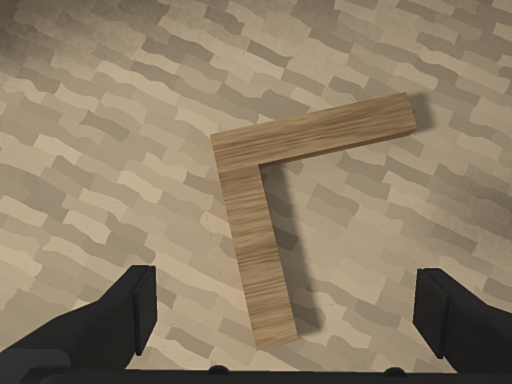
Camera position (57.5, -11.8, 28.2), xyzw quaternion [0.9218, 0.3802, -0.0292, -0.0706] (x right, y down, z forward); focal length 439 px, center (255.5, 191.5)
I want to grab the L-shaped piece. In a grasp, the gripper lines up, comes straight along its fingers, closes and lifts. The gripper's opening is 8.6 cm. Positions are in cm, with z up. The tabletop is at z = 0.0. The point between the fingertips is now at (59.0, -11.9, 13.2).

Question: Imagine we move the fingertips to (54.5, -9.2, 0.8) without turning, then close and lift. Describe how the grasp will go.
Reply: It's held firmly, and lifts cleanly.

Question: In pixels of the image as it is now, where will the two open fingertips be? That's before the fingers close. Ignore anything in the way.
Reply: (183, 196) and (319, 198)

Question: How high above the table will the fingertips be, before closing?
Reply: 0.8 cm
